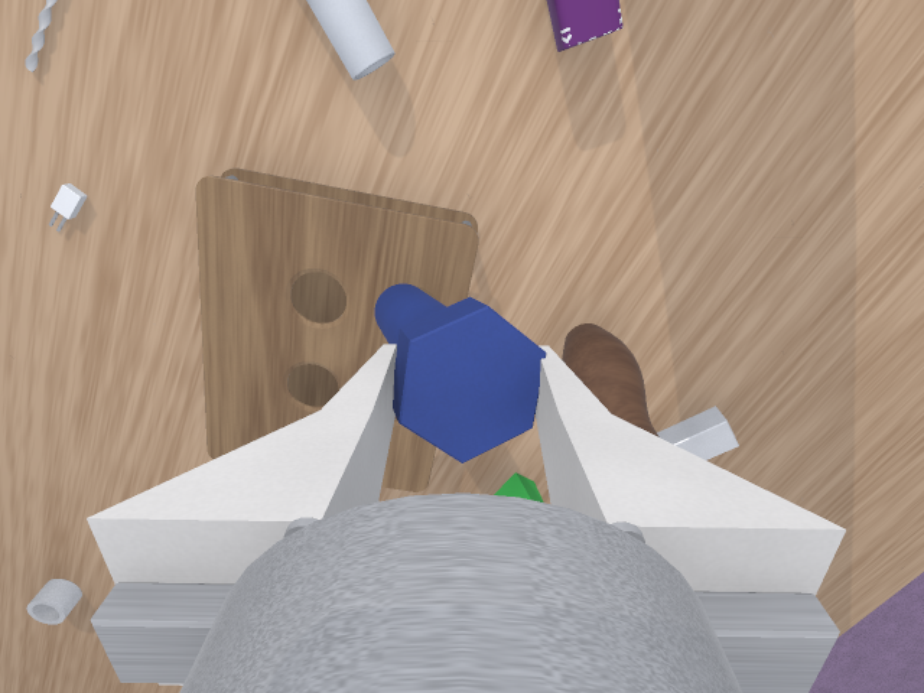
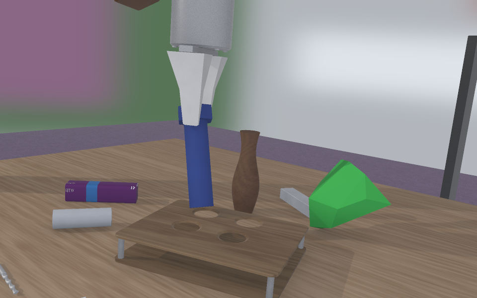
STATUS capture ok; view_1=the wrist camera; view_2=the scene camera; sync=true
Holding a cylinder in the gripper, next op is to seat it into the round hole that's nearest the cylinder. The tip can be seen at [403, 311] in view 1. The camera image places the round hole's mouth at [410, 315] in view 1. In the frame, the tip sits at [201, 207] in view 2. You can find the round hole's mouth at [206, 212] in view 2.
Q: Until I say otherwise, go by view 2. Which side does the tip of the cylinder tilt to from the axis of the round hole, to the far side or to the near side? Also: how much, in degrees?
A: Near side, 20°

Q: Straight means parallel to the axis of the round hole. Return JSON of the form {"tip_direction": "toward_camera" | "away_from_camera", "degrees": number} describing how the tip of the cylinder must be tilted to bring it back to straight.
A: {"tip_direction": "away_from_camera", "degrees": 20}

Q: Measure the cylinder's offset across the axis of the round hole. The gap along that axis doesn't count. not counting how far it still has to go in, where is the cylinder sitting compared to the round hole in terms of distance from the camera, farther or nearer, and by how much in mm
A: nearer, 1.1 mm

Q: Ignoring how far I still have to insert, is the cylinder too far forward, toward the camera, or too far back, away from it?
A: It's too far forward.

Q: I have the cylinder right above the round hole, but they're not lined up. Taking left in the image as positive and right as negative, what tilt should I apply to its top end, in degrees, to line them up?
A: -8°

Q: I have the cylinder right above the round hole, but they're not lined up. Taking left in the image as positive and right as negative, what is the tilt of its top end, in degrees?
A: 8°
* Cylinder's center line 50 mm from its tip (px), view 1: [428, 338]
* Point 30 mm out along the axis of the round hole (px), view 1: [402, 347]
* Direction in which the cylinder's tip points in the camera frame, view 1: [-0.28, -0.22, 0.94]
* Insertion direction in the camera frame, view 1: [0.01, -0.44, 0.90]
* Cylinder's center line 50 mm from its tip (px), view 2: [197, 156]
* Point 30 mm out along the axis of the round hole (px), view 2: [208, 183]
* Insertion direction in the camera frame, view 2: [-0.07, 0.98, 0.19]
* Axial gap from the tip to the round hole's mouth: 5.9 mm
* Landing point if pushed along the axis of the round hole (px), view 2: [201, 212]
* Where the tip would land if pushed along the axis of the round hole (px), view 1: [404, 306]

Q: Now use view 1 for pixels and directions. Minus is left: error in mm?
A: -3.4 mm

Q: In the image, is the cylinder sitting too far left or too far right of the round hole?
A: Left
